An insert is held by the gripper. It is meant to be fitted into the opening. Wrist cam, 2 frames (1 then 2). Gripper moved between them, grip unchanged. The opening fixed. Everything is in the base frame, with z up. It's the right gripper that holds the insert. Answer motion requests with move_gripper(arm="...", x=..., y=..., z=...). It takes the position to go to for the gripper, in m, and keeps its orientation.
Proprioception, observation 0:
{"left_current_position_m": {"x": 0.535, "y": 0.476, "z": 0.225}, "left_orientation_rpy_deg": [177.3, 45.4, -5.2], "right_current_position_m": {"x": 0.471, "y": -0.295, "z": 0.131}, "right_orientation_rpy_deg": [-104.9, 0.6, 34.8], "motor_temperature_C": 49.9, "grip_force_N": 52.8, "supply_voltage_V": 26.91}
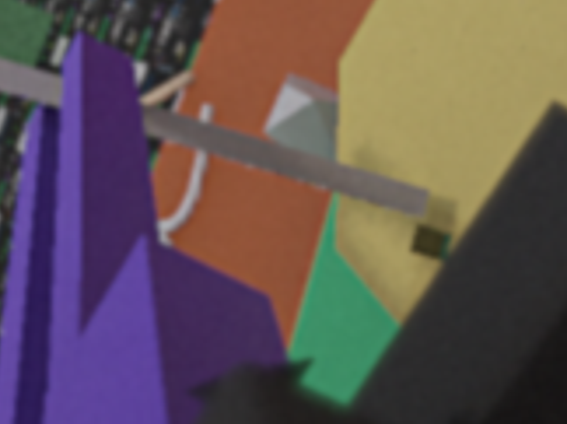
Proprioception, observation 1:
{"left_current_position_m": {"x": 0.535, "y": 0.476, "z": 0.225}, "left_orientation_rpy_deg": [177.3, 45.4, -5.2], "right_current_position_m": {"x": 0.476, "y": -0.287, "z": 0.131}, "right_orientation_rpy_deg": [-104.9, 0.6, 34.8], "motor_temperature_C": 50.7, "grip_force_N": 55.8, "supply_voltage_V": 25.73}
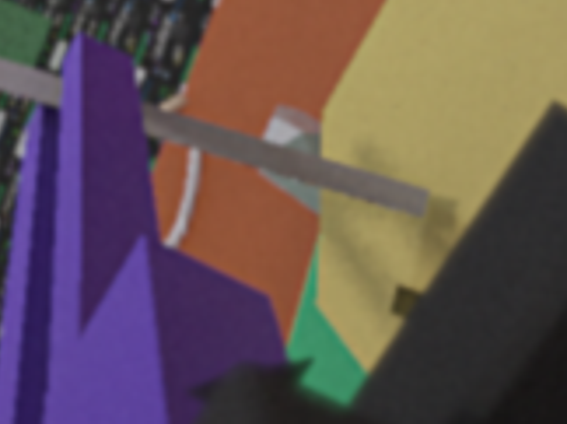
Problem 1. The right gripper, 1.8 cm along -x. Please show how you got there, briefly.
Now at {"x": 0.476, "y": -0.287, "z": 0.131}
Move by {"x": -0.018, "y": 0.000, "z": 0.000}
x: 0.476 - 0.018 = 0.458
y: -0.287 + 0.000 = -0.287
z: 0.131 + 0.000 = 0.131
Final answer: move_gripper(arm="right", x=0.458, y=-0.287, z=0.131)
